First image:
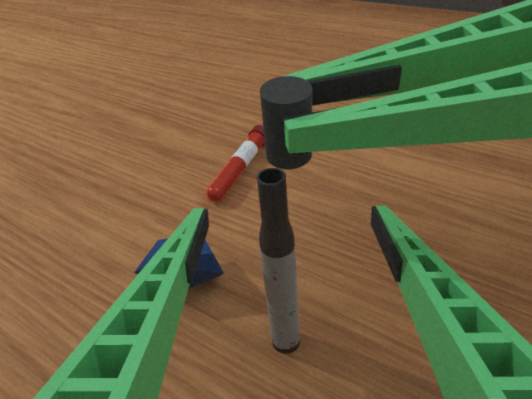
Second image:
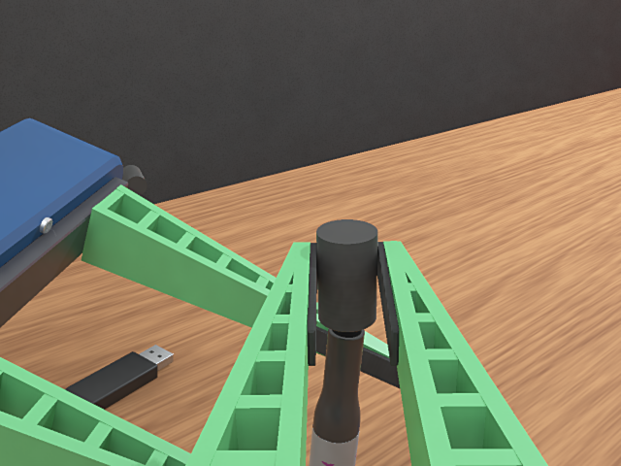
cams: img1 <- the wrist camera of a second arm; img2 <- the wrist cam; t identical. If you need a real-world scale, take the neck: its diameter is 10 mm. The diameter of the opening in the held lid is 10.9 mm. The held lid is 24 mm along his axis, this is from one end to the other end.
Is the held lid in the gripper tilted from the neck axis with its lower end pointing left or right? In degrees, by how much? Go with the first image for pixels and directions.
0 deg
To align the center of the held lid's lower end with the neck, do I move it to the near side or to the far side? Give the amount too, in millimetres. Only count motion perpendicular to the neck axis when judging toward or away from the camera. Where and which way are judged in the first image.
near side, 0.5 mm
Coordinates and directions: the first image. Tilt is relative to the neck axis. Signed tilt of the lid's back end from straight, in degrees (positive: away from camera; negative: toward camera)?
-5°
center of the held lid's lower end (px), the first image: (288, 154)
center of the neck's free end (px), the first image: (271, 176)
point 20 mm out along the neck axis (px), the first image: (266, 124)
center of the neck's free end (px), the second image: (346, 329)
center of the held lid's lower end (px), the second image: (347, 317)
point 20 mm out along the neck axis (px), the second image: (353, 264)
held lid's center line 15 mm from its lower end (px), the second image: (347, 265)
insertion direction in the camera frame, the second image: [-0.07, 0.91, 0.41]
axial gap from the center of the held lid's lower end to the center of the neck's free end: 7.7 mm
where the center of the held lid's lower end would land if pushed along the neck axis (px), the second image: (344, 342)
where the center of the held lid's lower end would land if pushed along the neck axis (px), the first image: (289, 173)
